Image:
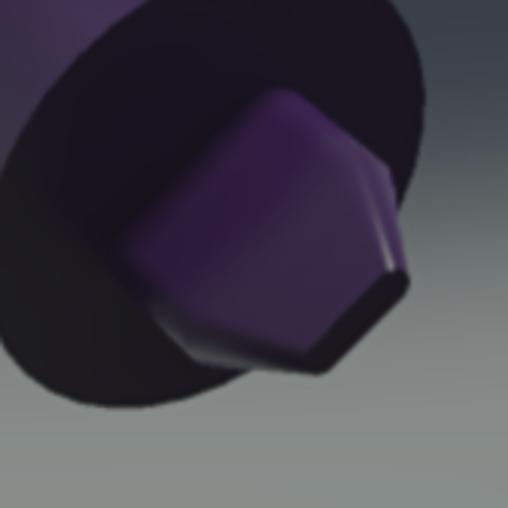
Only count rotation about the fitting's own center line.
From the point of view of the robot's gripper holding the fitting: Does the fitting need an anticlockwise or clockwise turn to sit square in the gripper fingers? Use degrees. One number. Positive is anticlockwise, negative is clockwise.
-18

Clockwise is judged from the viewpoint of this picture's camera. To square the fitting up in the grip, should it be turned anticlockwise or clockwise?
Anticlockwise

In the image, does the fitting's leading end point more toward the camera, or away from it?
Toward
